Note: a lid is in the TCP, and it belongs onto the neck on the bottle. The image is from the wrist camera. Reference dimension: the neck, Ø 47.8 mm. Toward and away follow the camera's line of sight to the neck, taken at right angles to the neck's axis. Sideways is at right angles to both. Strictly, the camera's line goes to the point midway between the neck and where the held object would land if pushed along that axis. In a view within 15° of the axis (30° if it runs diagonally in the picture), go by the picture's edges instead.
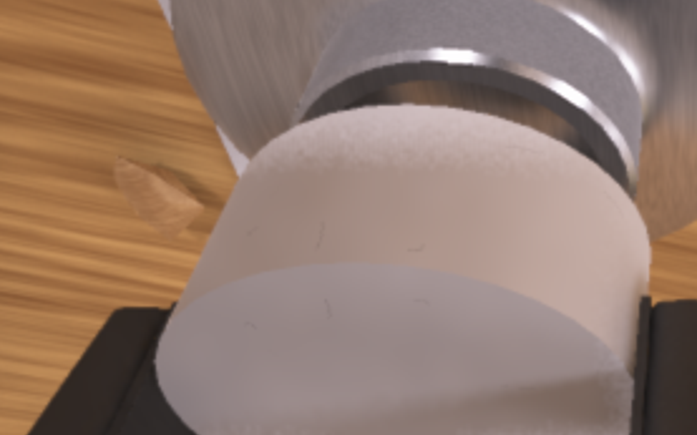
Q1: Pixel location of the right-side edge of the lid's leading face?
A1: [642, 286]

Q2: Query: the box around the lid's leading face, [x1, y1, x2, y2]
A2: [234, 104, 649, 357]

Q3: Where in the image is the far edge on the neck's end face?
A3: [440, 276]

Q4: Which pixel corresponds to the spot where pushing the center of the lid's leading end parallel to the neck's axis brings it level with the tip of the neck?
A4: [465, 182]

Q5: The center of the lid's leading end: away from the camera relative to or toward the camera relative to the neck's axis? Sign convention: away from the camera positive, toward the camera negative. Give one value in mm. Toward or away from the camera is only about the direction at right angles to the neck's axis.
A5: 0.0

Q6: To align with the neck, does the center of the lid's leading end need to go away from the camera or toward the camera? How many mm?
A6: 0.0 mm

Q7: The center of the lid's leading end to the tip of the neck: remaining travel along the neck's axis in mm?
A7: 11.3 mm

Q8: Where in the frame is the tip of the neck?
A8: [464, 182]

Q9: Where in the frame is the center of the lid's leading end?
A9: [448, 248]

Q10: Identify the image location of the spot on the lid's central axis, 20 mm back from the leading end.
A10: [411, 386]

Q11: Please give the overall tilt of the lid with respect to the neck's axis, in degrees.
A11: 0°
